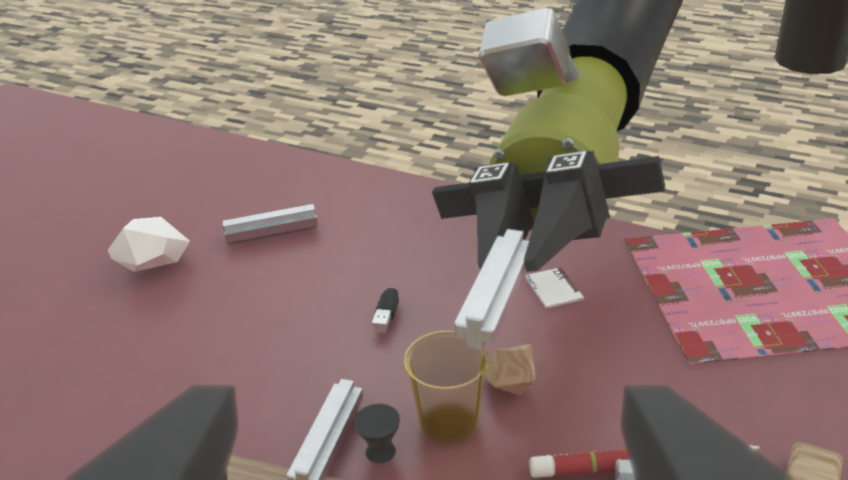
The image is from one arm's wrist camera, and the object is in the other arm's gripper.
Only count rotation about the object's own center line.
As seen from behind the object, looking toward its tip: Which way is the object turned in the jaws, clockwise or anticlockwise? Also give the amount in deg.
Anticlockwise, 17°
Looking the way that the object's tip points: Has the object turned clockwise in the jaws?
No
